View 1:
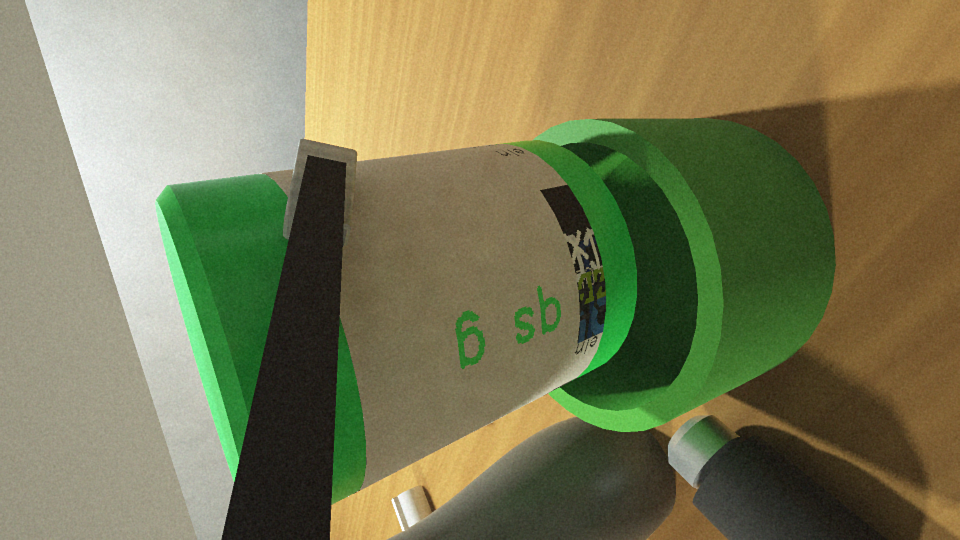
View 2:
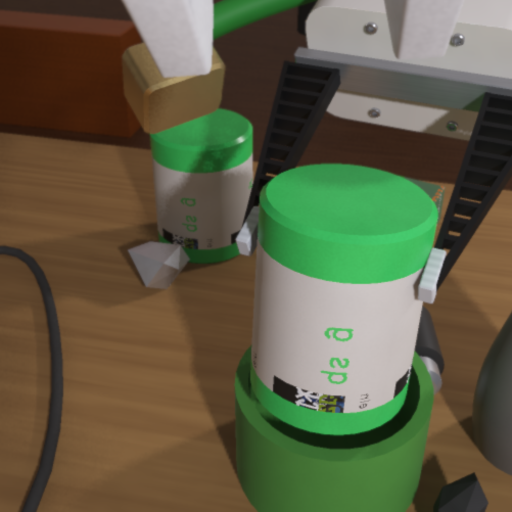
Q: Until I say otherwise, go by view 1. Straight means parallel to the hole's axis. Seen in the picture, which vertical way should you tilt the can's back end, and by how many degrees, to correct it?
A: Up, 5°
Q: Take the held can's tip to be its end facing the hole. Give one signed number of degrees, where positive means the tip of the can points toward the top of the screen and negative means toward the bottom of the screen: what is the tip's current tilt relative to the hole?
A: 5
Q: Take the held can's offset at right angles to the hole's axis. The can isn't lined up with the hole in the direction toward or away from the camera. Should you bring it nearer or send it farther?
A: Nearer
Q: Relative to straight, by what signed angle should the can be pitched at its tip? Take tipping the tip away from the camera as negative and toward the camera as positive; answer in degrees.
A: +2°
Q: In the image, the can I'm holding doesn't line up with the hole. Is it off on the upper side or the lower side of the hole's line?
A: upper
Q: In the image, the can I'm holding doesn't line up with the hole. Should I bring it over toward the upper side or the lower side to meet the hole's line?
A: lower
